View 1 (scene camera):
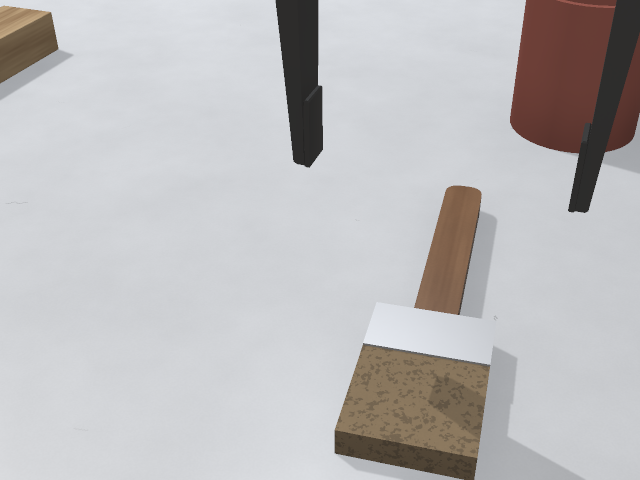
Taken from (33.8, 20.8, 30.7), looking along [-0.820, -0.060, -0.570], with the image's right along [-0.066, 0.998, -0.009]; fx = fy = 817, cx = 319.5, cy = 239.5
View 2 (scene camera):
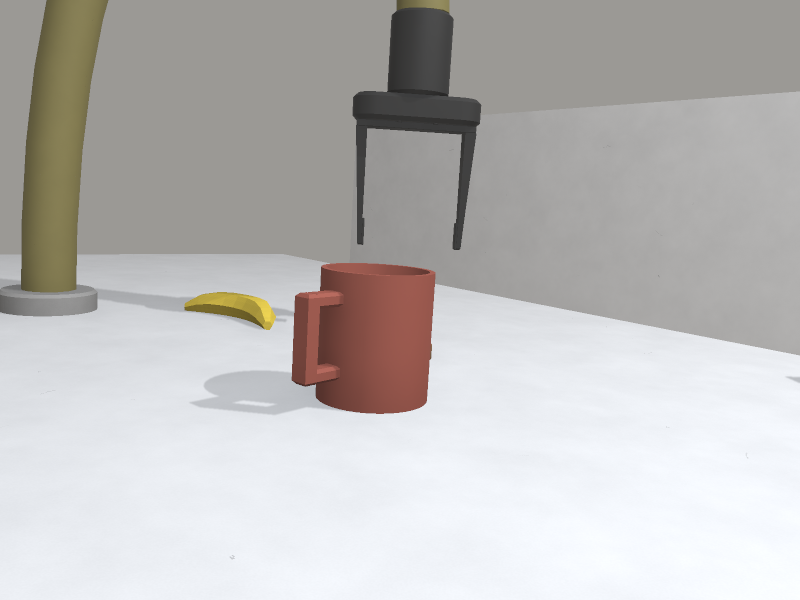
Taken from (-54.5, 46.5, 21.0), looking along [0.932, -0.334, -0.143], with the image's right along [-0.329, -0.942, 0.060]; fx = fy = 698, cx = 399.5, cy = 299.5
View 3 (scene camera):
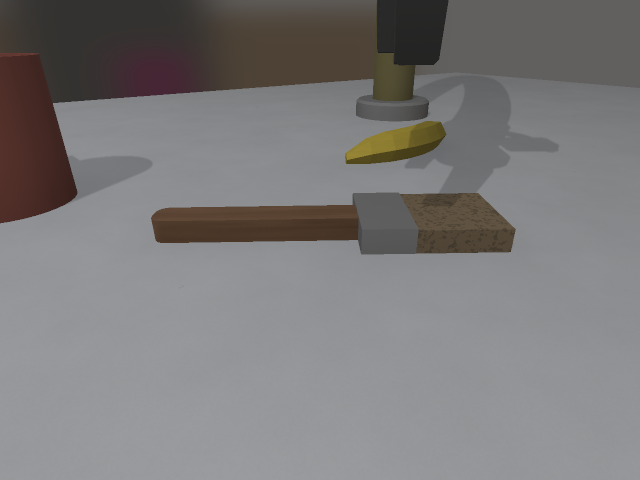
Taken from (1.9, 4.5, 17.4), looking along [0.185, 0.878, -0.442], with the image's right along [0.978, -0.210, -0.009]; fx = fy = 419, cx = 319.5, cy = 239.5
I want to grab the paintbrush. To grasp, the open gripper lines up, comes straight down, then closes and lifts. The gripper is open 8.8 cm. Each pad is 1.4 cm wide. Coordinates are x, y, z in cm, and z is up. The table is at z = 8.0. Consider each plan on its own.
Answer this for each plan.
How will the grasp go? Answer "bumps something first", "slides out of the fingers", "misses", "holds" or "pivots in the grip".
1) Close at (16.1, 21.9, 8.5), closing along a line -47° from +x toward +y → bumps something first
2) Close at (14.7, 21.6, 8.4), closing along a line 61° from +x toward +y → slides out of the fingers
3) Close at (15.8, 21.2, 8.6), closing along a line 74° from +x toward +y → misses
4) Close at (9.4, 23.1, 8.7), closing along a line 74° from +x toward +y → holds
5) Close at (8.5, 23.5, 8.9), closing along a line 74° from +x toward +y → holds
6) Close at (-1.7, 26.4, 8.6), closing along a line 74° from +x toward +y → holds
